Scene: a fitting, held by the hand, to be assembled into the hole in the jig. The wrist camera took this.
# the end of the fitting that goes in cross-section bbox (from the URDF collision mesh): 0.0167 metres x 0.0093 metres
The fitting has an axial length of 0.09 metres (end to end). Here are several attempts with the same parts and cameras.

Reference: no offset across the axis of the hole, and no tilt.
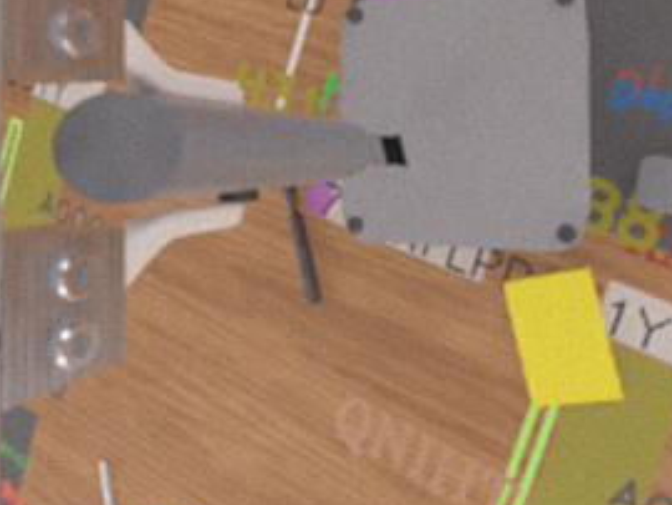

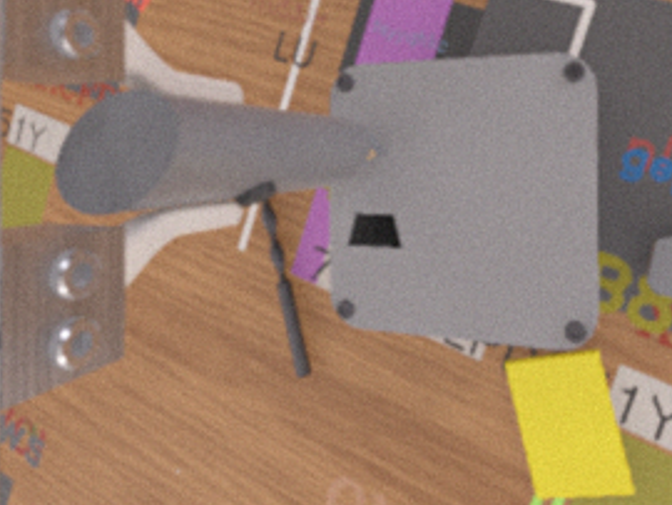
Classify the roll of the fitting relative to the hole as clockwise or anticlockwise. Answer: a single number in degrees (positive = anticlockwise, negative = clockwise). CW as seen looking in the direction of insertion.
26
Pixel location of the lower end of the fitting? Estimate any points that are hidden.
(363, 153)

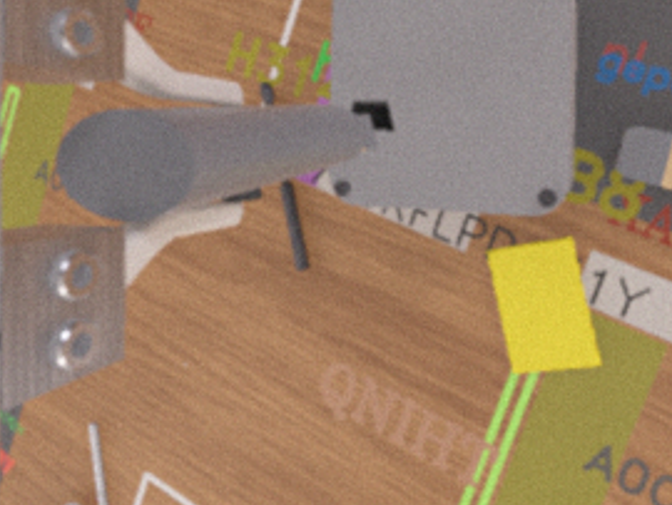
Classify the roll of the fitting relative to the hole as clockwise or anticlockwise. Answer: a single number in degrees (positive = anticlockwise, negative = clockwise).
1
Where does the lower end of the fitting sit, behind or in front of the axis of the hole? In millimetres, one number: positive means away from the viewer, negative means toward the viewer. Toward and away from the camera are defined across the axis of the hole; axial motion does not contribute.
-2.4
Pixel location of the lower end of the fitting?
(354, 130)

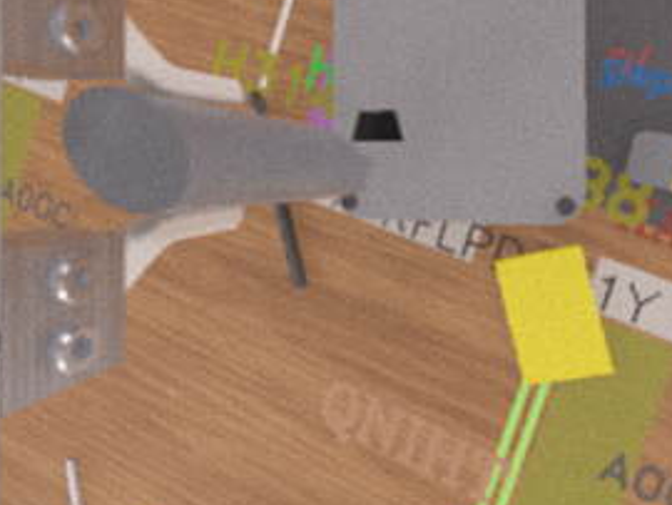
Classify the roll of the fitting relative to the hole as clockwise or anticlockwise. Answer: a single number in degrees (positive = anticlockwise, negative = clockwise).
-30
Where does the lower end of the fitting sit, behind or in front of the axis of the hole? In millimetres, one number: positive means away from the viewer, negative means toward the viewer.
3.3
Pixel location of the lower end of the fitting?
(354, 163)

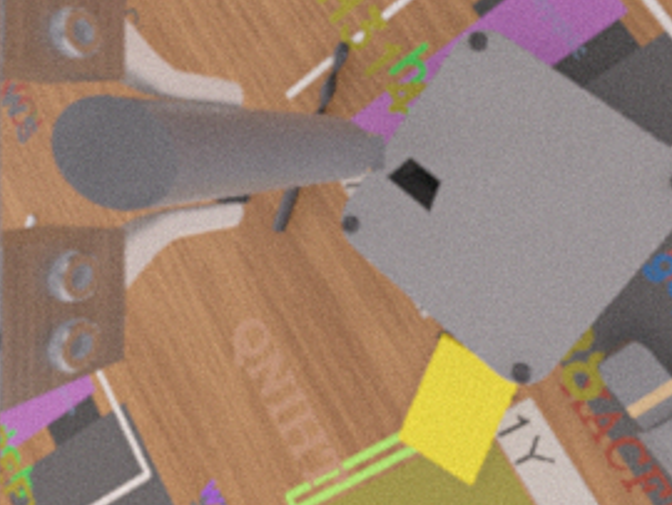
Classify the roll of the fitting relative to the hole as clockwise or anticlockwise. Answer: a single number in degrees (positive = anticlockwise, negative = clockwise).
23
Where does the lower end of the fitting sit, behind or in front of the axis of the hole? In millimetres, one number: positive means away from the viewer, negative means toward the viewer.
11.4
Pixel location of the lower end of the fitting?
(367, 146)
